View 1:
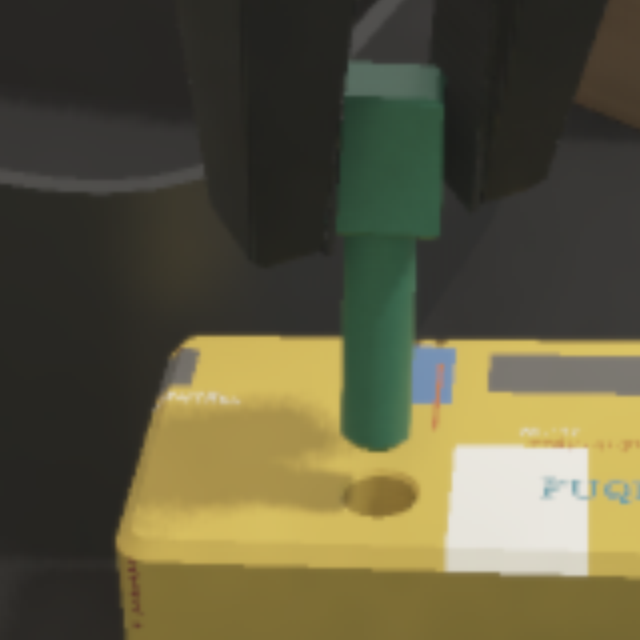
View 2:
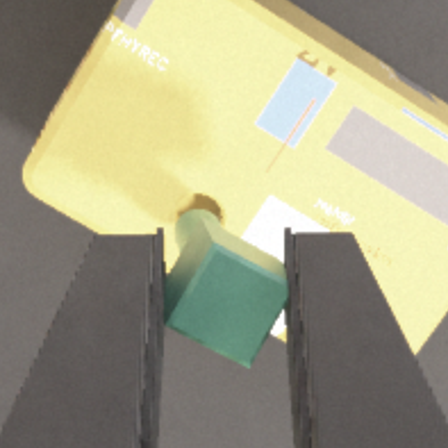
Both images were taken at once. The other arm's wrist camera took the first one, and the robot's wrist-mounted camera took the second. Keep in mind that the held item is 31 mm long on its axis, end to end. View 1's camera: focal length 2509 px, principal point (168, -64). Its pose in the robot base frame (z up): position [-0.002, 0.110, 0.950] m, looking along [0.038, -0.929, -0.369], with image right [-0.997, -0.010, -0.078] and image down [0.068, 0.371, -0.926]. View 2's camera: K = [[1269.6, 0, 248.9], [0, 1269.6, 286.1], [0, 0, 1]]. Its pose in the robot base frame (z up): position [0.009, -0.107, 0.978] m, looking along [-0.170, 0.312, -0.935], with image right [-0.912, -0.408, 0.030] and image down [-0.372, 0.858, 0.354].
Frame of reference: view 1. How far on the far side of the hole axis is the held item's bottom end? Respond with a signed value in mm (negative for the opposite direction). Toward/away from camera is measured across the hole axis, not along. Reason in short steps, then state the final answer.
View 1: leading end at (375, 440), hole at (378, 492)
View 2: leading end at (196, 231), hole at (197, 217)
Let g be the gap along the axis, d the offset away from view 1's camera, and s the offset to the right in view 1
s ≈ -0.1 mm
In view 1 it looks 4.1 mm out along the axis: 0.82 g + 0.57 d = 4.1
In view 2 it looks 1.5 mm out along the axis: 0.3 g - 0.87 d + 0.39 s = 1.5
Solving: g = 5.0 mm, d = 0.0 mm
Answer: 0.0

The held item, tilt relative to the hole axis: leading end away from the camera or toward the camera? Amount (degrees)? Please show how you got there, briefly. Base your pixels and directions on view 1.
If it were straight, the held item would be seen about 57° from end-on
It's seen about 64° from end-on
Its rear end leans 64 - 57 = 7° away from the camera, so its leading end points toward the camera
Answer: toward, 7°

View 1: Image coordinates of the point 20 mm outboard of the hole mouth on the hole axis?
(366, 278)

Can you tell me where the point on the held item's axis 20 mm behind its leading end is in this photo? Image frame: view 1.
(381, 208)

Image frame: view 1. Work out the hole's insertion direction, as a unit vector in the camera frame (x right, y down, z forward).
[0.08, 0.93, 0.37]

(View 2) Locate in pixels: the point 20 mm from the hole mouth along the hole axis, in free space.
(196, 274)

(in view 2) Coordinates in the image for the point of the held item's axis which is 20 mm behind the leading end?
(218, 277)

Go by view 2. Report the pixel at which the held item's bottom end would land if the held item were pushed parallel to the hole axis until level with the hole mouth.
(197, 218)

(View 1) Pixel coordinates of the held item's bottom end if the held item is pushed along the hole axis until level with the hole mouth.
(378, 492)

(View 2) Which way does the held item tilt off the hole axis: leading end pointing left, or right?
left

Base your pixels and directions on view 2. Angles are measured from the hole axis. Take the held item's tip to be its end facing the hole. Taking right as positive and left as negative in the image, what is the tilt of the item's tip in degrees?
-7°
